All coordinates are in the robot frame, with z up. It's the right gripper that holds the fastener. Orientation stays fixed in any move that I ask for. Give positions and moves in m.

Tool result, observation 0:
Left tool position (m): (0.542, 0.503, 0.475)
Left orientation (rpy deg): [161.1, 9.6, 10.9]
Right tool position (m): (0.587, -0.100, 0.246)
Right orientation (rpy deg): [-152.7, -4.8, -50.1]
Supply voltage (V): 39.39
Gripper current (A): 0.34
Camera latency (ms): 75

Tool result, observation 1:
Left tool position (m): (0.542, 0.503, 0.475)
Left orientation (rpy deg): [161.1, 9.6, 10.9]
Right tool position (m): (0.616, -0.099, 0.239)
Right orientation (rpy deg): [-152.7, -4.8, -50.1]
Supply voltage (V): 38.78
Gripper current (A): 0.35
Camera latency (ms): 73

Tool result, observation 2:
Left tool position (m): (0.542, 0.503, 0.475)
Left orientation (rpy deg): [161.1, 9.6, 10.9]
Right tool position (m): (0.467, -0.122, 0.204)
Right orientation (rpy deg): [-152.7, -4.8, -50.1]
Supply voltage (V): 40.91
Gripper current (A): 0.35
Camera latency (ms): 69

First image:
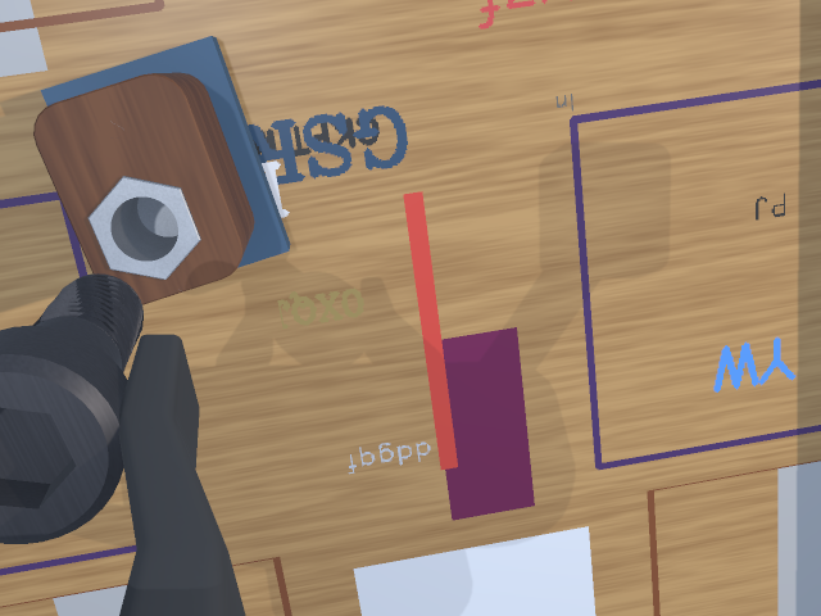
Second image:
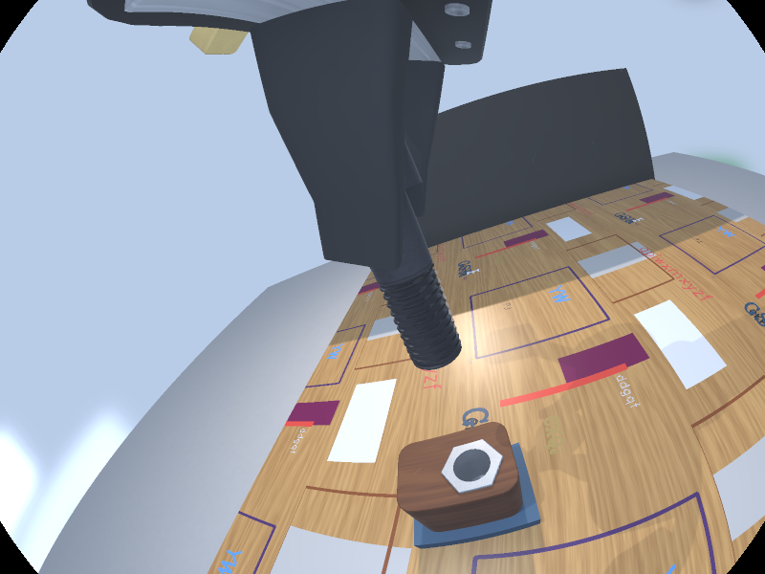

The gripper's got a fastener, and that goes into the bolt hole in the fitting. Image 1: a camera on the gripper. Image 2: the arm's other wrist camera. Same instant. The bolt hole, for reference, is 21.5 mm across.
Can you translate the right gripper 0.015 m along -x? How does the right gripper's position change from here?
(-0.015, 0.000, 0.000)

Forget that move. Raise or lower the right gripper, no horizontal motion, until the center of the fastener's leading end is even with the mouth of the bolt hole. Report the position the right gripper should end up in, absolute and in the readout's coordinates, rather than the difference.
(0.467, -0.122, 0.120)
